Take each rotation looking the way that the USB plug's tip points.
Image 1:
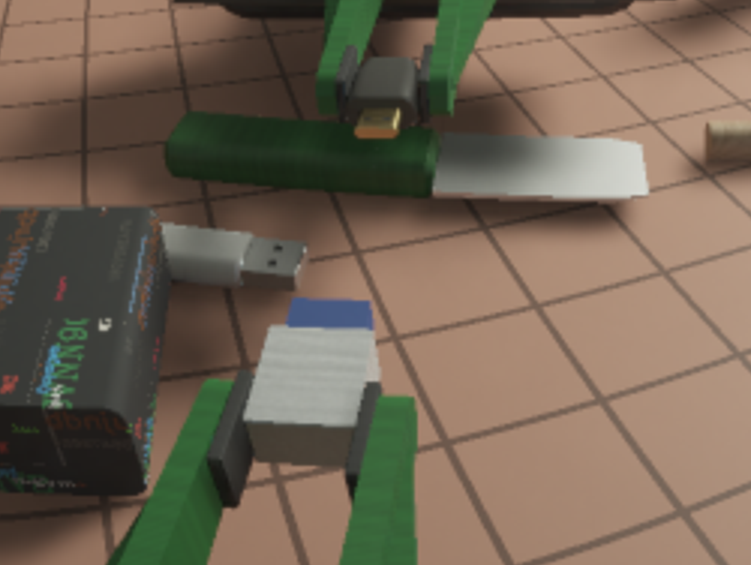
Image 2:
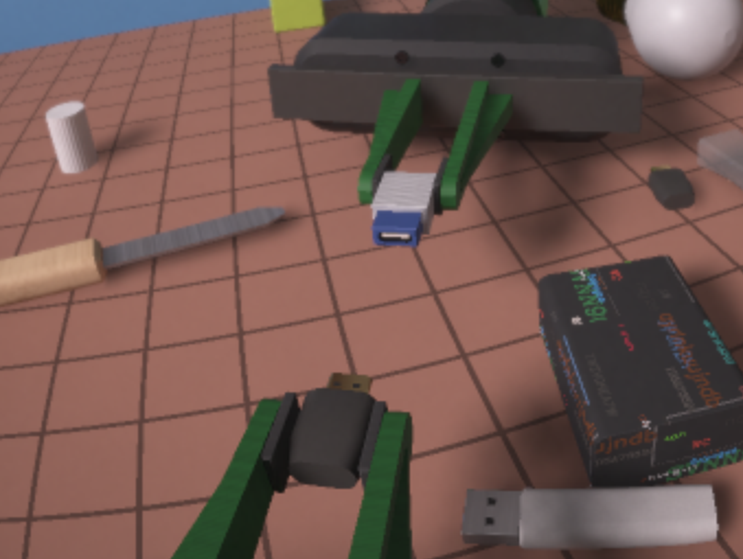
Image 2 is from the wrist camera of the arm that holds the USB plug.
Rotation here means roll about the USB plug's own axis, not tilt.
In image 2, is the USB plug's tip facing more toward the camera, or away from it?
Away

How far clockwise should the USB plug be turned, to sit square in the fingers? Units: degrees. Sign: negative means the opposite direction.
0.0
